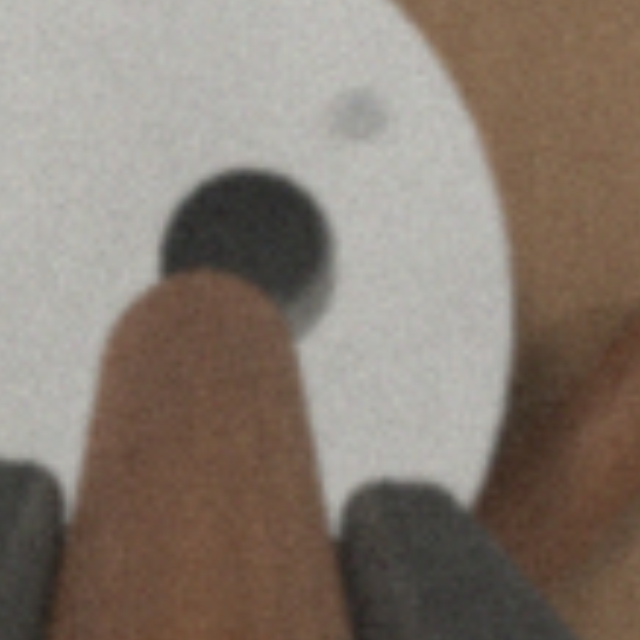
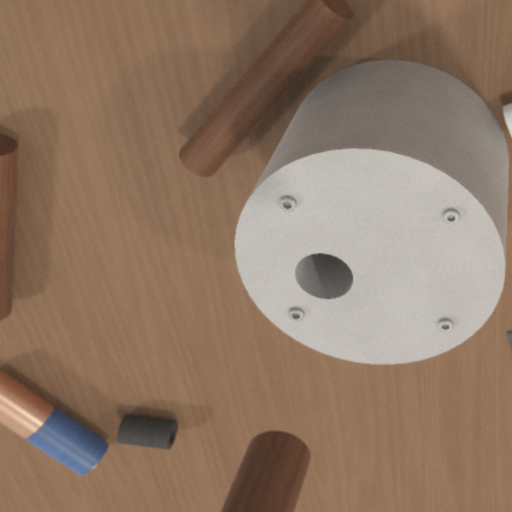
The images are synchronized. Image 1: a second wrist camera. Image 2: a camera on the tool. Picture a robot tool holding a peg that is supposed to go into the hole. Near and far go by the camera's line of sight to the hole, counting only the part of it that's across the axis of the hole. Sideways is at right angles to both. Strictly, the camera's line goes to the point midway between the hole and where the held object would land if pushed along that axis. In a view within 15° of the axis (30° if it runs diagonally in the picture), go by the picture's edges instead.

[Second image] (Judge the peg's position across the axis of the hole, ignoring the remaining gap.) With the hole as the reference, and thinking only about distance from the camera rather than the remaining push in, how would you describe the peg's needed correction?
Further from the camera
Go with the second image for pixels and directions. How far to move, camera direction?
4 mm away from the camera.
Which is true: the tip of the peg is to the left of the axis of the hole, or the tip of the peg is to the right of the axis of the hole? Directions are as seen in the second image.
right
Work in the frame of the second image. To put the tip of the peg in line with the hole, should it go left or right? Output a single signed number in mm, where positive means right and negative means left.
-3
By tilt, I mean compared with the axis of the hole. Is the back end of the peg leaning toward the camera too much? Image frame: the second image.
Yes
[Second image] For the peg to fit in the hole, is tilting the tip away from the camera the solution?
No
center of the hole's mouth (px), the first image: (248,262)
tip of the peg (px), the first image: (199,377)
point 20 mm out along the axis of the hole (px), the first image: (255,282)
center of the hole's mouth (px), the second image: (324,276)
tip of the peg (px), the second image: (279,454)
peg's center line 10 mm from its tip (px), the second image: (263,496)
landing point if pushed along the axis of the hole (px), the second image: (339,268)
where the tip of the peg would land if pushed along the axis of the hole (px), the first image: (194,294)
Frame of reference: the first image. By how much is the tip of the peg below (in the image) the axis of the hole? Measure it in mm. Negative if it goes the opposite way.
2
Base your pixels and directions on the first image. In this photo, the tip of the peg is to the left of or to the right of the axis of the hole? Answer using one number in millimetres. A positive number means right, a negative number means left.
-4
